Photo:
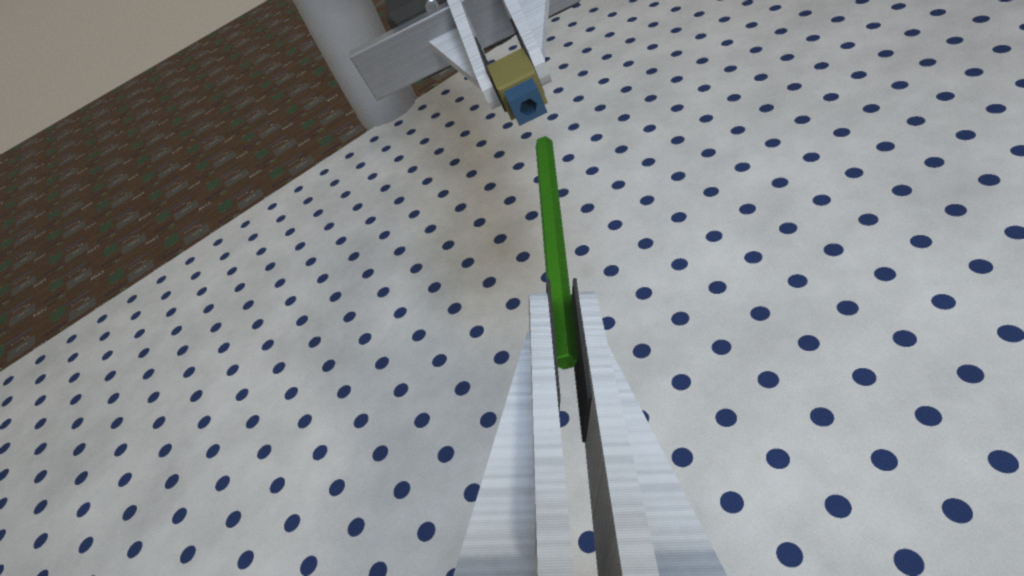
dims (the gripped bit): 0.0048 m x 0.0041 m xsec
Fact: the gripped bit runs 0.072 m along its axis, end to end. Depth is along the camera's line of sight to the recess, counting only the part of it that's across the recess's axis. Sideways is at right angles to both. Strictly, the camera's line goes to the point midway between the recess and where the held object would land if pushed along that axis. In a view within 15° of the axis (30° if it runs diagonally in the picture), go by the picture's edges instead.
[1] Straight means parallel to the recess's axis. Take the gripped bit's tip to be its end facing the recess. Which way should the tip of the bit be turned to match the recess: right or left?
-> Left

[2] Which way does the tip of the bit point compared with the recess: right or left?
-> Right

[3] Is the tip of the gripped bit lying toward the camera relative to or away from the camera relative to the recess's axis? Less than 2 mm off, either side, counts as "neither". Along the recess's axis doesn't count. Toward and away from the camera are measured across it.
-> away

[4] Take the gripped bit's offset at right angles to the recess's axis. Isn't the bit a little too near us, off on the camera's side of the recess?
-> No
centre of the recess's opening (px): [528, 107]
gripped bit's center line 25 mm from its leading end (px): [549, 202]
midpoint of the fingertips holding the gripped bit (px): [560, 303]
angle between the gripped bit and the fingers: 0 deg
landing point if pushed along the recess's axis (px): [533, 121]
